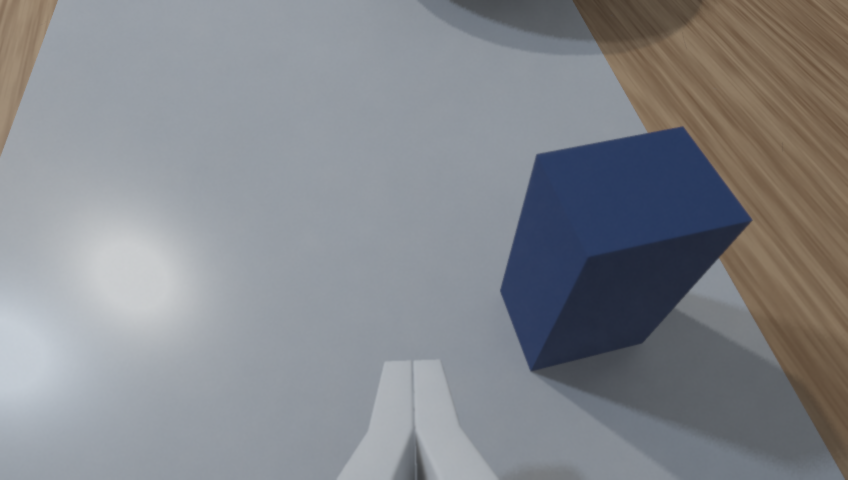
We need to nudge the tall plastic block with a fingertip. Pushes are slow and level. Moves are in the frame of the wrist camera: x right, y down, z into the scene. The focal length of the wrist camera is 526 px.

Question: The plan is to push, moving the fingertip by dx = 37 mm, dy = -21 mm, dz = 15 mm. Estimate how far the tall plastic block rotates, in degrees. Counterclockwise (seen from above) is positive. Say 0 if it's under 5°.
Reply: 0

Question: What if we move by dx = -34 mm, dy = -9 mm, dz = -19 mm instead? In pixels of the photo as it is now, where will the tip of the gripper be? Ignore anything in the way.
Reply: (228, 368)

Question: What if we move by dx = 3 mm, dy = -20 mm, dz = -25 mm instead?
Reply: (428, 312)

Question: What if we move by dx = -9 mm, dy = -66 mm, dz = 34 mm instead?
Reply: (384, 123)

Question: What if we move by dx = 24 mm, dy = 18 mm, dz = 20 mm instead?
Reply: (507, 435)

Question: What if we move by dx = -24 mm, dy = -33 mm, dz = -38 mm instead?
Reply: (250, 237)
